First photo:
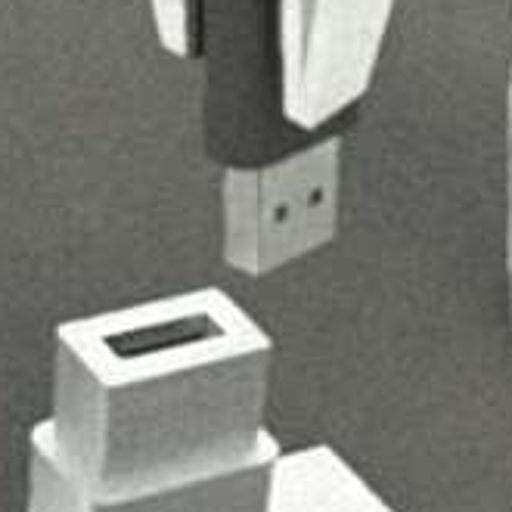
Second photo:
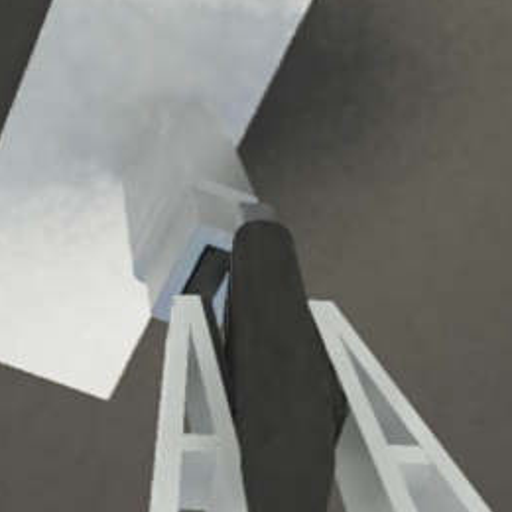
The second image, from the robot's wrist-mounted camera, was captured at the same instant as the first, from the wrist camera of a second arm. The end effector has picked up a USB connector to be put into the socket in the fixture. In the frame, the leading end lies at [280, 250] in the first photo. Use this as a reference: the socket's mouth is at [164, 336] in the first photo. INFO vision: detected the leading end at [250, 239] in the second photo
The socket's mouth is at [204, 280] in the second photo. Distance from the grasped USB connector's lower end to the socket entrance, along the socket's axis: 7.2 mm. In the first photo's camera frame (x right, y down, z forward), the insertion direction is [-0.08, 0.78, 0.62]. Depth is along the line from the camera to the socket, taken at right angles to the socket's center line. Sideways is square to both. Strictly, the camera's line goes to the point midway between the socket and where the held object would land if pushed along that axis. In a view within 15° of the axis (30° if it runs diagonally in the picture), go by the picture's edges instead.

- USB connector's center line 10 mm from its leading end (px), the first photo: [282, 158]
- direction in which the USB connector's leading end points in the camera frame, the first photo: [0.00, 0.84, 0.55]
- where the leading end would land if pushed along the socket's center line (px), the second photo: [241, 216]
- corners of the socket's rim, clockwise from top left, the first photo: [95, 336], [206, 309], [232, 335], [120, 363]
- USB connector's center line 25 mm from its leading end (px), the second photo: [264, 336]

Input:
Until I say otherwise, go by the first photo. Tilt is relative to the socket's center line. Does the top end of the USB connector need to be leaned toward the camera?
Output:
Yes

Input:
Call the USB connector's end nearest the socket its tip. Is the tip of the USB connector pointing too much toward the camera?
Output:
Yes

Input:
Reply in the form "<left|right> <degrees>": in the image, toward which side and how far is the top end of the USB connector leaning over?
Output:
left 4
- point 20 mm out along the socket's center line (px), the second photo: [225, 359]

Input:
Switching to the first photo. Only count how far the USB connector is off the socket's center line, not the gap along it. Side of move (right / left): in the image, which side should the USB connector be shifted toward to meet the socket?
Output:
Left

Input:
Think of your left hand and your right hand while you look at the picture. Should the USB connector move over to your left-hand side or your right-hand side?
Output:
It should move over to the left-hand side.
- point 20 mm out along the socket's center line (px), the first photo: [178, 160]
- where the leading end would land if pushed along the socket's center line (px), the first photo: [273, 311]

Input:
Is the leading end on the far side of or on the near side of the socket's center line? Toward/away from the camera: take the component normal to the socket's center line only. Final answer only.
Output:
far side

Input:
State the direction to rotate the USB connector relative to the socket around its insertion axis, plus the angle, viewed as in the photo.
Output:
clockwise, 18°
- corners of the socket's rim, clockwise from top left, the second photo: [206, 242], [238, 254], [203, 317], [172, 306]
